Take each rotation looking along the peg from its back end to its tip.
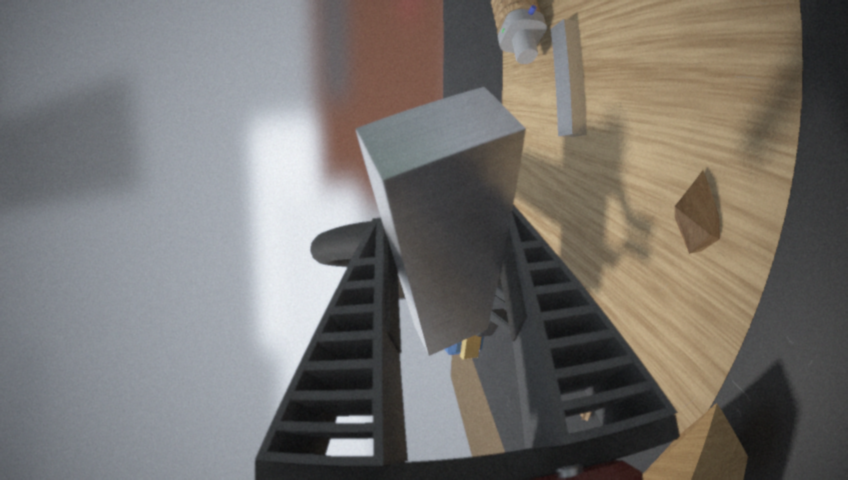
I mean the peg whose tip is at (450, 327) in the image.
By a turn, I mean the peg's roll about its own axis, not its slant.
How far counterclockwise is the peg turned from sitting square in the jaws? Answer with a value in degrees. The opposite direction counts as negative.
20
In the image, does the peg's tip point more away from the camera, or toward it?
Away
